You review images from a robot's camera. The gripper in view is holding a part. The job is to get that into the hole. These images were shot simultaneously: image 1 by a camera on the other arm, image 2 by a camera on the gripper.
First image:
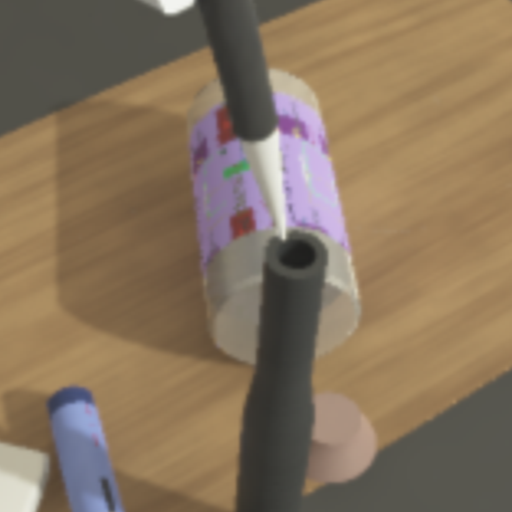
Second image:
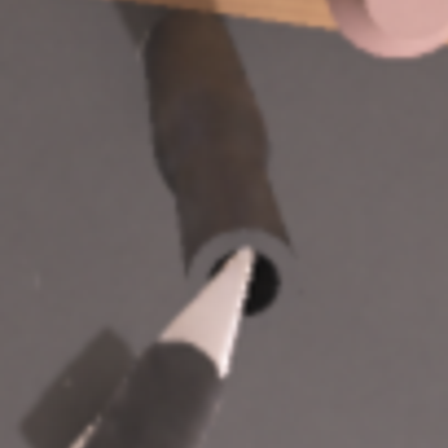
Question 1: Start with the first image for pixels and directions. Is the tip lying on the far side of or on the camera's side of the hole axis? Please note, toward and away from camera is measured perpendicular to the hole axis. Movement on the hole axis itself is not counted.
Far side
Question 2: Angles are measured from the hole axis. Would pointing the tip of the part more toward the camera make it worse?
No
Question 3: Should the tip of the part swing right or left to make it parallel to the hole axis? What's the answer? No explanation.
Left
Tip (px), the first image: (282, 236)
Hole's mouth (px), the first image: (296, 254)
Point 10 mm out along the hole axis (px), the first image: (299, 228)
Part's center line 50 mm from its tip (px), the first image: (254, 120)
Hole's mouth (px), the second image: (243, 283)
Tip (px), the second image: (246, 254)
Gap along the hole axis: 2.3 mm
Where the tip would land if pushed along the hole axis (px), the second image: (244, 249)
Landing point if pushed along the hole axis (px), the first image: (281, 242)
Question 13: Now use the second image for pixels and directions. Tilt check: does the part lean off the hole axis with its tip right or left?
Right
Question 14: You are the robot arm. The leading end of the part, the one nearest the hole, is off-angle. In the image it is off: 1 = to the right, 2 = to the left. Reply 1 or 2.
1
